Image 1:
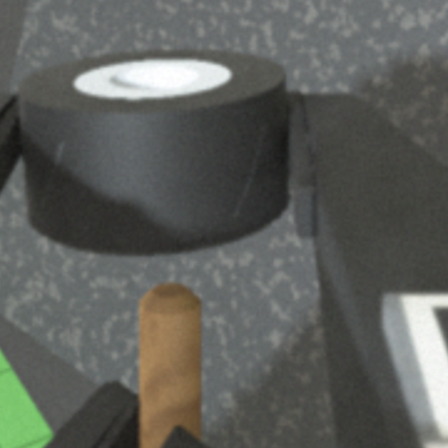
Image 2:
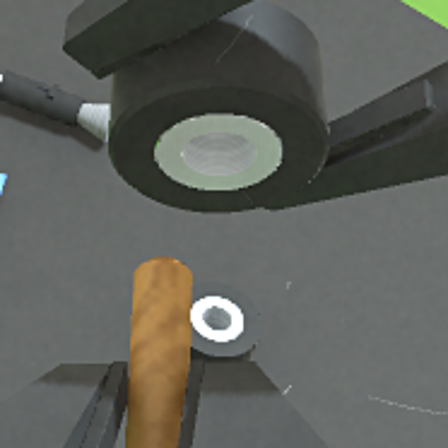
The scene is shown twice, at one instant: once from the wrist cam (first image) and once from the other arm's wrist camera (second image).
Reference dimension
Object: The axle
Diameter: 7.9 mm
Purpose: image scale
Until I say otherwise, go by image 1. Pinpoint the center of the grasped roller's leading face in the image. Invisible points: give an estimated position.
(159, 208)
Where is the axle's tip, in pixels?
(170, 290)
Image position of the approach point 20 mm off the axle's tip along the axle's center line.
(169, 137)
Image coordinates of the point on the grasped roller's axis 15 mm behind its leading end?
(153, 84)
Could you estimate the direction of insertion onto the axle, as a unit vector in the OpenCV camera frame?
[0.00, 0.99, 0.12]
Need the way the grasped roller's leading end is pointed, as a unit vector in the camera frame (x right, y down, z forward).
[0.04, 0.99, 0.13]
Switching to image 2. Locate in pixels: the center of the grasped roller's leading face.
(219, 154)
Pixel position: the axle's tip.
(163, 265)
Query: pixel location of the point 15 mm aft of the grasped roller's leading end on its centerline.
(217, 72)
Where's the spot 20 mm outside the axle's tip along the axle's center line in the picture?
(167, 151)
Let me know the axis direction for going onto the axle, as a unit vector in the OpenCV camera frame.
[0.02, 0.81, -0.58]
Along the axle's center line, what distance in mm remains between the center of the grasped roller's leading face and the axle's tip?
14.2 mm
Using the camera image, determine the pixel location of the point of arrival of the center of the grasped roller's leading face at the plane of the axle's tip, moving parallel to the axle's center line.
(219, 238)
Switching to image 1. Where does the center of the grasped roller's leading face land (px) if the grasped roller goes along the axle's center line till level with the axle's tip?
(160, 323)
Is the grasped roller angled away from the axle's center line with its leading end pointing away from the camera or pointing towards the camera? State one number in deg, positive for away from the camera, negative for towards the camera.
0
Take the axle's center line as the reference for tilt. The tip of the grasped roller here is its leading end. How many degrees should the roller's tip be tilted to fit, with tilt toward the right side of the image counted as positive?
-2°
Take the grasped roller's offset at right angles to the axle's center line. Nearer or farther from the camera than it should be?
nearer
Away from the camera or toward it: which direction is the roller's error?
Toward the camera.
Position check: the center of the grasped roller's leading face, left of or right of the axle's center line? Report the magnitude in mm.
left, 1.2 mm
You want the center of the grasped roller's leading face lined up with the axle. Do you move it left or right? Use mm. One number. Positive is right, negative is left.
1.2
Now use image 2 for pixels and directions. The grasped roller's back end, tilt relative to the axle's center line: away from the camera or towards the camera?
towards
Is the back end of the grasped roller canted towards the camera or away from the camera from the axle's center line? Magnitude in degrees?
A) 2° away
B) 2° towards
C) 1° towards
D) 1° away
B
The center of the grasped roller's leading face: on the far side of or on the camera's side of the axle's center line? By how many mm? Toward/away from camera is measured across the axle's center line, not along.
camera's side, 6.8 mm
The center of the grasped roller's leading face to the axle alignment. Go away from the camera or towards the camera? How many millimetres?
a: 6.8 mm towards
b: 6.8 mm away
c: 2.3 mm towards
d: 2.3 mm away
b
